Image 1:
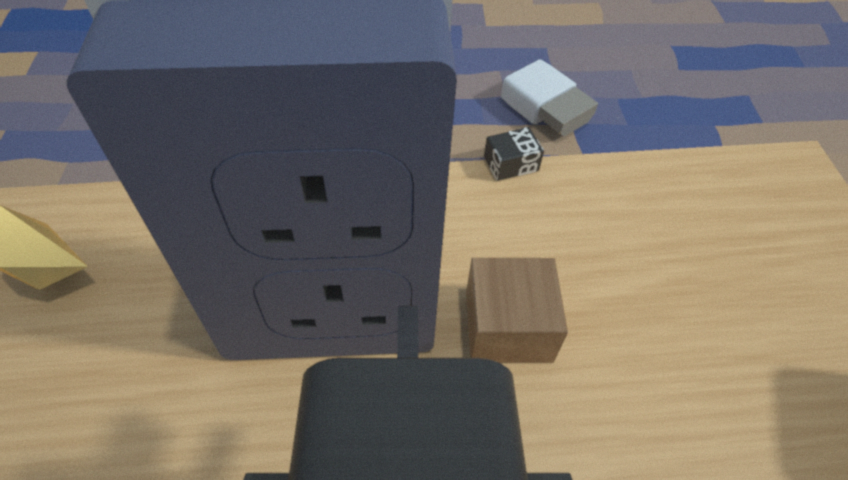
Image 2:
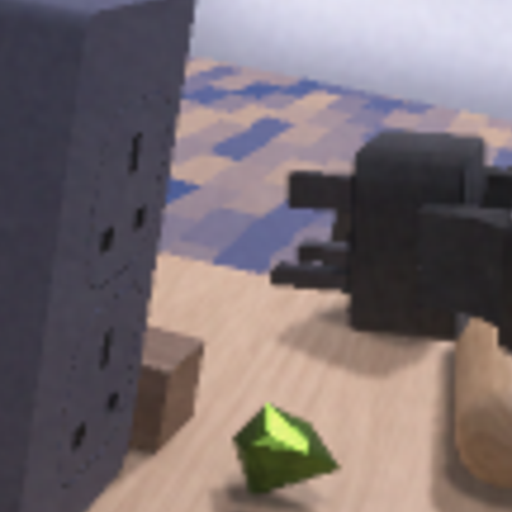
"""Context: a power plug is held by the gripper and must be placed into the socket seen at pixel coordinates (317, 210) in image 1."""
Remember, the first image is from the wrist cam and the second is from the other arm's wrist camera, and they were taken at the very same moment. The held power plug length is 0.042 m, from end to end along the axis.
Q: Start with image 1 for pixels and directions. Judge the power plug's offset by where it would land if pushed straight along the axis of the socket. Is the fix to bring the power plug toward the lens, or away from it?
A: Toward the lens, 4 mm.

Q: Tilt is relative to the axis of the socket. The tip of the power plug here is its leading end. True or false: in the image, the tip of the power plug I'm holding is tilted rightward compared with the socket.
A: True

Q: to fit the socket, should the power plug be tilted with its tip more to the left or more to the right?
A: left

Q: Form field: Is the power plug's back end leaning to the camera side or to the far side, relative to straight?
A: The back end leans 8° to the camera side.

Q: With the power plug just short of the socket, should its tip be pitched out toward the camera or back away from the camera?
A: Out toward the camera

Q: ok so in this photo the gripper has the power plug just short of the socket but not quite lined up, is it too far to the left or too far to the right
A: too far to the right
